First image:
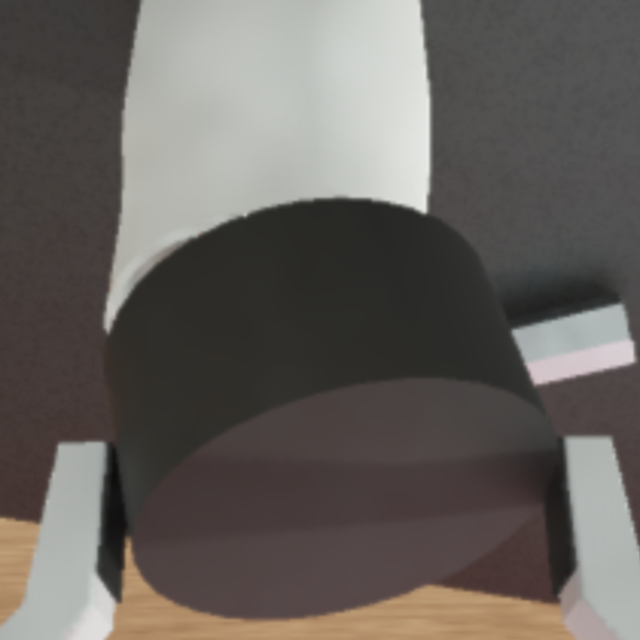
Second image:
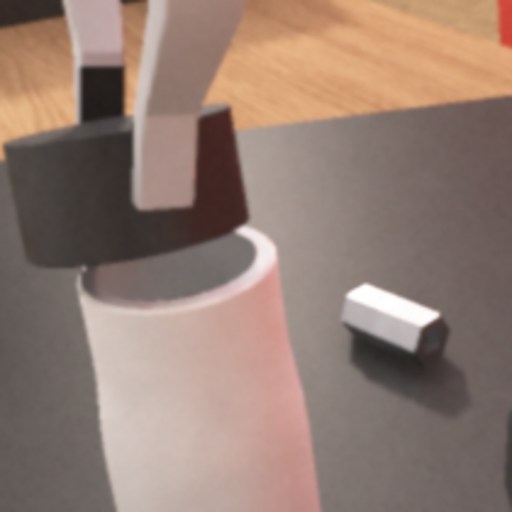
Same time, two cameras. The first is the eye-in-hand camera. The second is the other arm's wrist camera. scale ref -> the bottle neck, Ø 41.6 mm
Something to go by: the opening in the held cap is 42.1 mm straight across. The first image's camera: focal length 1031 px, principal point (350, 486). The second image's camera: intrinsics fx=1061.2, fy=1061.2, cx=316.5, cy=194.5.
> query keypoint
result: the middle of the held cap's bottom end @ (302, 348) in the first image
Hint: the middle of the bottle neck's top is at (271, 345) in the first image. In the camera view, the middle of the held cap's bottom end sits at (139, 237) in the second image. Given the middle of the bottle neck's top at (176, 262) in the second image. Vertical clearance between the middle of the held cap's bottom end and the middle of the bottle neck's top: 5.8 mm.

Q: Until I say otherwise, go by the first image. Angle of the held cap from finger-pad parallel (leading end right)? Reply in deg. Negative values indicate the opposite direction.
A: -13

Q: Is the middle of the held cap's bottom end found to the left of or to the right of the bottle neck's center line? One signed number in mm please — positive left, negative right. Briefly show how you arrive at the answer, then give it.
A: Leading end at (302, 348), bottle neck at (271, 345)
Gap along the axis ≈ 5.8 mm
Pushed straight on, it lands at (302, 312)
Its miss has a component of 30.6 px right
Scale that way ≈ 8.05 px/mm
Offset = 30.6 / 8.05 = 3.8 mm
Answer: -3.8

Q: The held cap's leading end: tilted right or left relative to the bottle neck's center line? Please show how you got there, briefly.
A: Leading end at (302, 348)
20 mm back along its center line: (342, 487)
If it were straight, that would be at (300, 487)
The difference has a component of 41.6 px right
At about 9.21 px/mm, that's 41.6 / 9.21 = 4.5 mm
Its tail end leans asin(4.5 / 20) = 13° that way, so its leading end points left
Answer: Left

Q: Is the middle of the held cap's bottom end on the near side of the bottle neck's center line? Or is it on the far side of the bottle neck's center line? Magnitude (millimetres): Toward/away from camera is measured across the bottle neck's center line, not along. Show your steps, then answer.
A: The first image: leading end at (302, 348), bottle neck at (271, 345)
The second image: leading end at (139, 237), bottle neck at (176, 262)
Let g be the gap along the axis, d the offset away from the first image's camera, and s the offset to the right in the first image
s ≈ 3.8 mm
In the first image it looks 0.2 mm out along the axis: 0.74 g + 0.67 d - 0.01 s = 0.2
In the second image it looks -6.6 mm across the axis (right is positive): 0.99 d - 0.14 s = -6.6
Solving: g = 5.9 mm, d = -6.1 mm
Answer: Near side, 6.1 mm

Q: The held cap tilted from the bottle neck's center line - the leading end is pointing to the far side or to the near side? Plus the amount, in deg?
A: Near side, 2°

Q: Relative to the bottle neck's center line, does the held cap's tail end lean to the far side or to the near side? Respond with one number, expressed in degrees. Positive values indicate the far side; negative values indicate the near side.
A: 2
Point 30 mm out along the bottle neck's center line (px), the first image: (264, 549)
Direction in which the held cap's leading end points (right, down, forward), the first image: [-0.24, -0.83, 0.51]
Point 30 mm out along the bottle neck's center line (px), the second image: (152, 126)
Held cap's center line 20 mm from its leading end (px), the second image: (121, 143)
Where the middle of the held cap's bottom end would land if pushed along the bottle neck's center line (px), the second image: (144, 262)
